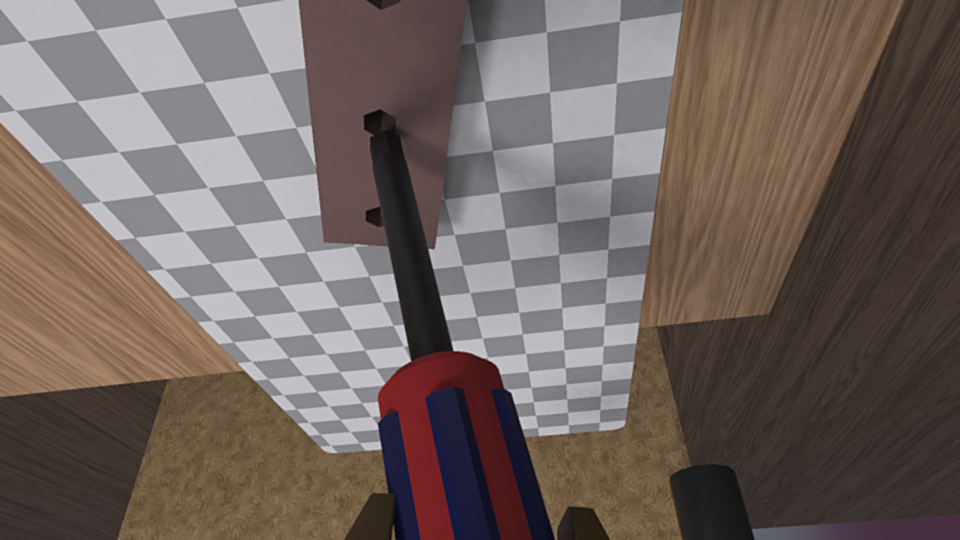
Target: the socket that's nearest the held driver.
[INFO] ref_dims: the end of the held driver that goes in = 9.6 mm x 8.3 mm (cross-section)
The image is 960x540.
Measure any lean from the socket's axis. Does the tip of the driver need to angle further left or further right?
Further right
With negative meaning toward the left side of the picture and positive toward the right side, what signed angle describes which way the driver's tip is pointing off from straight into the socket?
-12°
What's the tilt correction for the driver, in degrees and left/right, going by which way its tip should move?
12° right
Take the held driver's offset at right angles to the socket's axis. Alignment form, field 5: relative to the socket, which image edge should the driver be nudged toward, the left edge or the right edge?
Left edge
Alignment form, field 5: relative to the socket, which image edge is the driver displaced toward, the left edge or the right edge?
Right edge
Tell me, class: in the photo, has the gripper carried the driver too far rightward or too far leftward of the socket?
It has carried it too far rightward.
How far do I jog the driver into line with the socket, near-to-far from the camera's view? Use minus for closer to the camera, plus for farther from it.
-3.0 mm
